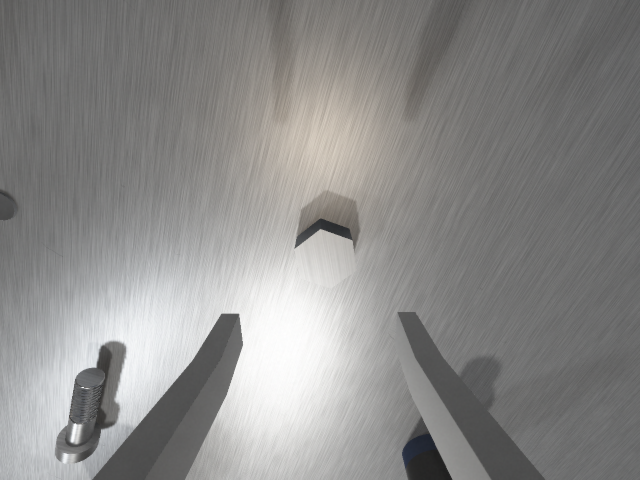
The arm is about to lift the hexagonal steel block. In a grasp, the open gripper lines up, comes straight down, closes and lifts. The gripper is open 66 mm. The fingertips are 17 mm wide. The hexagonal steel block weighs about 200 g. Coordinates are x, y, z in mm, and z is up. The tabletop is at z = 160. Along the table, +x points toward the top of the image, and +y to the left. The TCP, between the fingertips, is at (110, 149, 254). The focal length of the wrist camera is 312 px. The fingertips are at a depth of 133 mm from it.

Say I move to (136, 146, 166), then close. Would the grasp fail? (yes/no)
yes

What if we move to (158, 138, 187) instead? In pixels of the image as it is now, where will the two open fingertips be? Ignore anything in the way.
(279, 185) and (395, 184)
